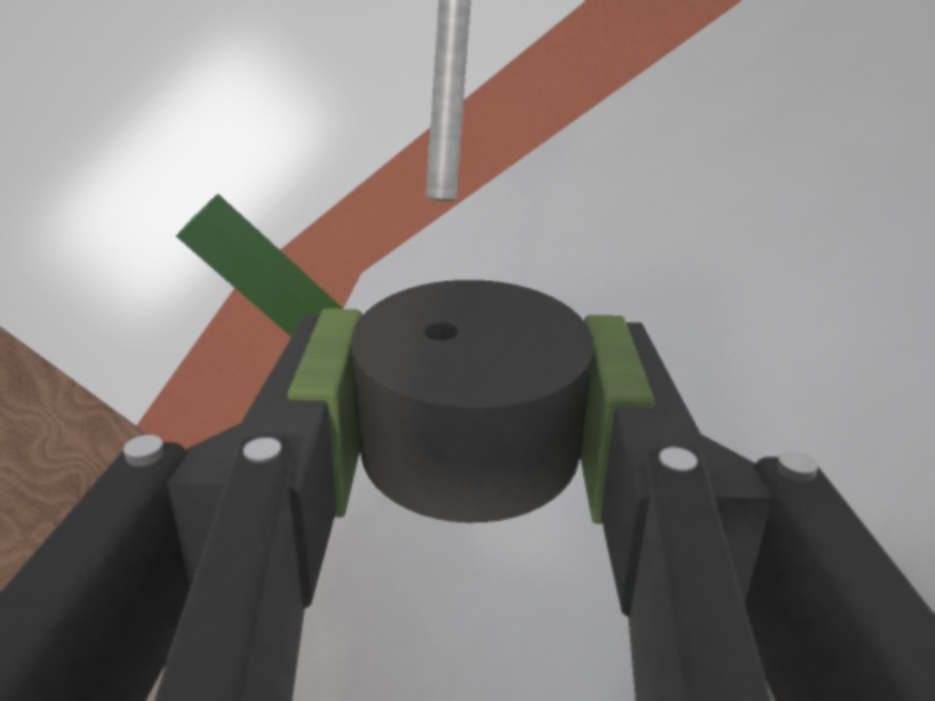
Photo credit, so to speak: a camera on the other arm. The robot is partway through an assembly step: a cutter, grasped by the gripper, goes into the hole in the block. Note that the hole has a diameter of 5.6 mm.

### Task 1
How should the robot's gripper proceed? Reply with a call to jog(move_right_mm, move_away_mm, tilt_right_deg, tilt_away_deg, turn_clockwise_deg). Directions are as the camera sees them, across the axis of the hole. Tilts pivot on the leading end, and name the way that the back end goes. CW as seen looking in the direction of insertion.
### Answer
jog(0.0, -1.5, -4, -16, 0)
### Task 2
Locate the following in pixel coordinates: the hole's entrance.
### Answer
[441, 331]
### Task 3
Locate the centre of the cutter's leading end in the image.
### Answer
[440, 200]
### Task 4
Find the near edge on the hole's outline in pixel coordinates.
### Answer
[441, 340]
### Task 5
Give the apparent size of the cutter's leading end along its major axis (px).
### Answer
24 px
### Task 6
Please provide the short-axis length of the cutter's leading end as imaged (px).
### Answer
2 px
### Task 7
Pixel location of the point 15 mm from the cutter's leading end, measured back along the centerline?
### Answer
[448, 96]
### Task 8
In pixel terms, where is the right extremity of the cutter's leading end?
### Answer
[453, 201]
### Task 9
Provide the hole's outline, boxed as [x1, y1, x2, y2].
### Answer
[424, 322, 458, 340]
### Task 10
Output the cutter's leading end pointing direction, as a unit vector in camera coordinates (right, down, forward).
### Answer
[-0.08, 0.96, 0.28]
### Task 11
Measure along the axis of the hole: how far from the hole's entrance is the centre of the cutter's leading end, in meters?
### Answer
0.022 m
